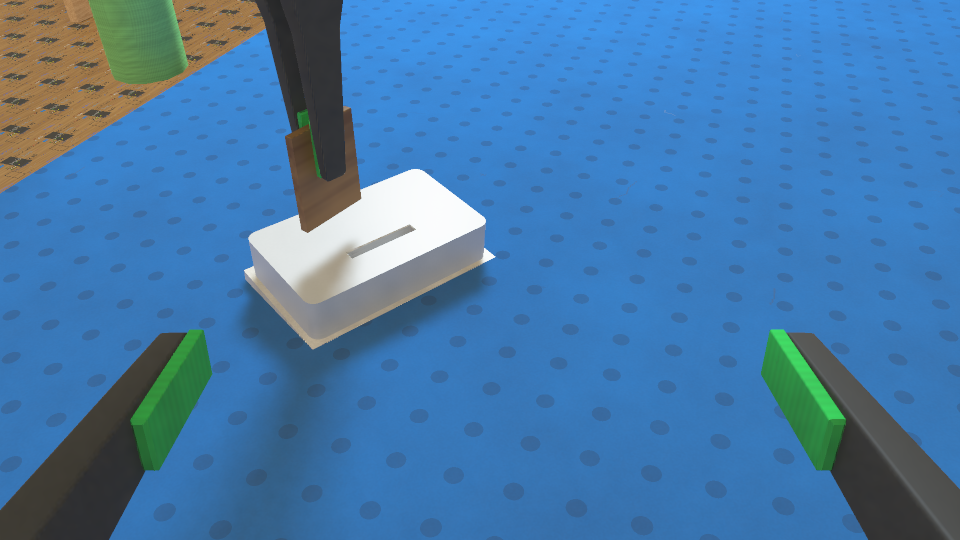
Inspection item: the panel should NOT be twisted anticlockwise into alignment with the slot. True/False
True

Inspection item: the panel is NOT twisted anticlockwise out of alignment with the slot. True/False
False

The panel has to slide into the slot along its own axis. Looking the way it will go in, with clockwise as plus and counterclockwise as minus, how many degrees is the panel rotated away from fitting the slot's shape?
-15°

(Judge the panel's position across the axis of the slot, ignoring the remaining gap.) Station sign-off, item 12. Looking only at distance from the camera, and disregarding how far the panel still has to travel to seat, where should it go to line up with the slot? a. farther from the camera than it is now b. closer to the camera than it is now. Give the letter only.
b

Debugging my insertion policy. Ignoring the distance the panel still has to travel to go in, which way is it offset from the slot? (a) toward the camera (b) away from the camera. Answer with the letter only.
b

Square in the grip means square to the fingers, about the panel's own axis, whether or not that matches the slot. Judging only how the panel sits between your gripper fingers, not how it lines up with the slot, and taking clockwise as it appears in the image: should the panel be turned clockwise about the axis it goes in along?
Yes

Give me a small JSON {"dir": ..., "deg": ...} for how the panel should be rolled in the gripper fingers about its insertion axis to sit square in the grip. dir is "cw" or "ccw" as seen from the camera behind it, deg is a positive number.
{"dir": "cw", "deg": 10}

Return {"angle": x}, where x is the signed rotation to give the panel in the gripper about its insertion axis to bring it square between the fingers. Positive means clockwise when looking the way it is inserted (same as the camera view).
{"angle": 10}

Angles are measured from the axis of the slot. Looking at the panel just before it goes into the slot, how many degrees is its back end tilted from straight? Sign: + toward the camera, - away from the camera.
-4°

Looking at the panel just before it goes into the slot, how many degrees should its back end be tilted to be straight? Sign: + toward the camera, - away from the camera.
+4°

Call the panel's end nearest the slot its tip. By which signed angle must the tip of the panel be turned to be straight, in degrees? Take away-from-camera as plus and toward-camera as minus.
+4°

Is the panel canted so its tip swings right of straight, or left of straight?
Right

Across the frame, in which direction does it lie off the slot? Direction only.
left

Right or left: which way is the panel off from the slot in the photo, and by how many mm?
Left, 17.1 mm

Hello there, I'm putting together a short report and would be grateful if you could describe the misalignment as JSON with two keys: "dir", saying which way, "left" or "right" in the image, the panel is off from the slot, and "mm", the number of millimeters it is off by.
{"dir": "left", "mm": 17.1}
